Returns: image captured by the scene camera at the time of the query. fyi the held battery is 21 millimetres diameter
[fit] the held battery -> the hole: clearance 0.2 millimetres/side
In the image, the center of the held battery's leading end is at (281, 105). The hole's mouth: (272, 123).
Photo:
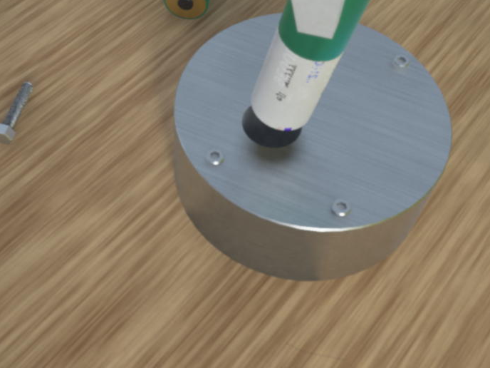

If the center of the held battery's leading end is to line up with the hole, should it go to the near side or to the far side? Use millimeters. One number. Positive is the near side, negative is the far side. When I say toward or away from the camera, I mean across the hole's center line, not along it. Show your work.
Bottom at (281, 105), hole at (272, 123)
Gap along the axis ≈ 11.9 mm
Pushed straight in, it lands at (276, 126)
Its miss has a component of 2.5 px to the near side
Scale that way ≈ 2.22 px/mm
Offset = 2.5 / 2.22 = 1.1 mm
So: -1.1

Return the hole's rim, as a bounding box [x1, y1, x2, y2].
[241, 100, 302, 147]

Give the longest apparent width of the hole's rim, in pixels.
60

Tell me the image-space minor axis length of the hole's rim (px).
47

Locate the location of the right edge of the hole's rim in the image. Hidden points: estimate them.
(301, 129)

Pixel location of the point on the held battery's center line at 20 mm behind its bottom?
(297, 67)

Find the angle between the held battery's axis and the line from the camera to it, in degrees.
40

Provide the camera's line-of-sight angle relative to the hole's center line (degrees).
39

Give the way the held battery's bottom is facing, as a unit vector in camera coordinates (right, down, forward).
[-0.19, 0.52, 0.83]

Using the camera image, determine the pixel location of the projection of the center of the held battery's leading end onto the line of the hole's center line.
(276, 101)

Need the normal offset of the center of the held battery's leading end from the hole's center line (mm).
2.2
